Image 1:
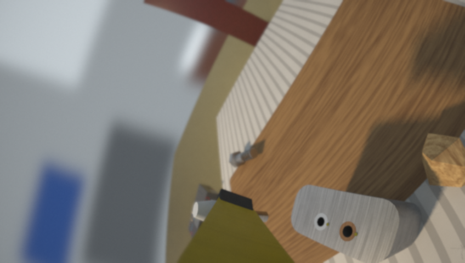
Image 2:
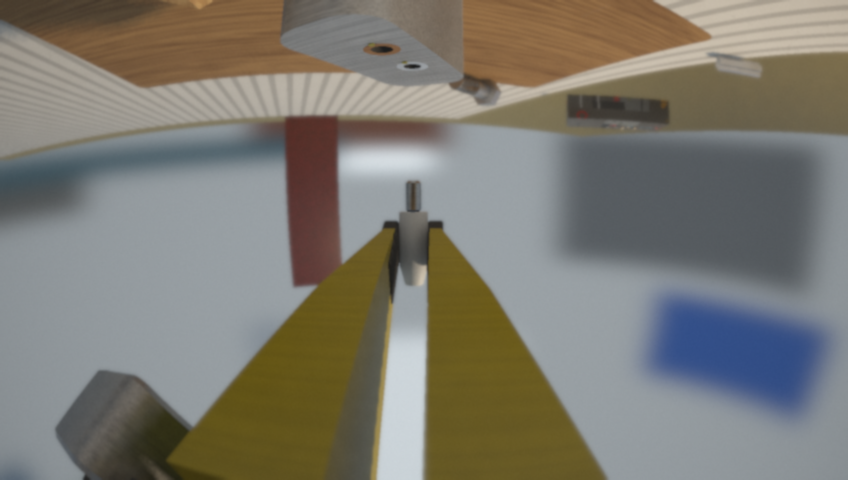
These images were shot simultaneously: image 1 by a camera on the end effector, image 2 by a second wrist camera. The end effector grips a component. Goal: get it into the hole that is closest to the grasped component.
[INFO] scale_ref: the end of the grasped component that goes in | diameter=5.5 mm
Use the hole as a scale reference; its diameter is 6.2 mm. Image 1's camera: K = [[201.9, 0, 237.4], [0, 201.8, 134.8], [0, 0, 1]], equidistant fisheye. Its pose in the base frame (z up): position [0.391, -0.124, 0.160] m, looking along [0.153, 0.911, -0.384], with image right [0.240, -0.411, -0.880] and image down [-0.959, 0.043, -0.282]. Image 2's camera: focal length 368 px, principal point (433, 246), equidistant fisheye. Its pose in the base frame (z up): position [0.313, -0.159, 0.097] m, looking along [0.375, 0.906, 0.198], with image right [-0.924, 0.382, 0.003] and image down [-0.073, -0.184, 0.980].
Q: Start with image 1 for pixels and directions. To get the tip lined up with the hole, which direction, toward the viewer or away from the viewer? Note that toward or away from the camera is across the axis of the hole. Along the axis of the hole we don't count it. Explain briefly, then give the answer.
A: Image 1: tip at (266, 216), hole at (320, 221)
Image 2: tip at (413, 180), hole at (412, 66)
Let g be the gap along the axis, d the offset away from image 1's camera, and s the offset downward in image 1
s ≈ -1.1 mm
In image 1 it looks 27.1 mm out along the axis: 0.64 g + 0.77 d + 0.01 s = 27.1
In image 2 it looks 39.5 mm out along the axis: 0.96 g + 0.22 d - 0.19 s = 39.5
Solving: g = 40.6 mm, d = 1.5 mm
=> Toward

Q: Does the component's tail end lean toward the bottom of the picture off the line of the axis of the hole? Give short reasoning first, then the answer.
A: Tip at (266, 216)
30 mm back along its center line: (210, 211)
If it were straight, that would be at (209, 209)
The difference has a component of 1.9 px toward the bottom of the picture
At about 2.26 px/mm, that's 1.9 / 2.26 = 0.8 mm
Its tail end leans asin(0.8 / 30) = 2° that way, so its tip points toward the top of the picture
=> Yes

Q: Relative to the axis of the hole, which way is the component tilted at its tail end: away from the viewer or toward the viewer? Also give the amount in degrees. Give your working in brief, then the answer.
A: If it were straight, the component would be seen about 55° from end-on
It's seen about 52° from end-on
Its tail end leans 55 - 52 = 3° toward the viewer, so its tip points away from the viewer
=> Toward, 3°
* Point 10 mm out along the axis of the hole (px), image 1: (310, 221)
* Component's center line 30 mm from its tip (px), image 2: (413, 265)
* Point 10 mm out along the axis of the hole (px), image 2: (412, 93)
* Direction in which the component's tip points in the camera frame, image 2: [0.00, -0.99, -0.15]
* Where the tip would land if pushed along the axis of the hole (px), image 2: (413, 67)
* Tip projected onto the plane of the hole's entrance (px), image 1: (318, 219)
